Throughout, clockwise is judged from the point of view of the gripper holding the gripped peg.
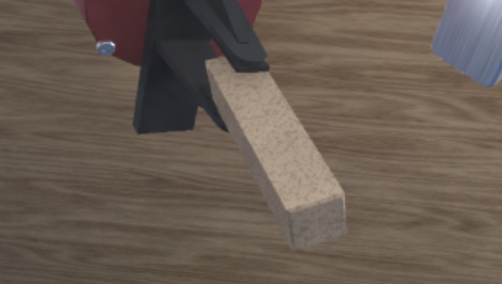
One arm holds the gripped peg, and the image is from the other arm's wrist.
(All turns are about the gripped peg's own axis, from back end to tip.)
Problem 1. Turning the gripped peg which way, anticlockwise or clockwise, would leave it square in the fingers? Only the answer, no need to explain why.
anticlockwise
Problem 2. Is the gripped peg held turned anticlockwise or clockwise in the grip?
clockwise
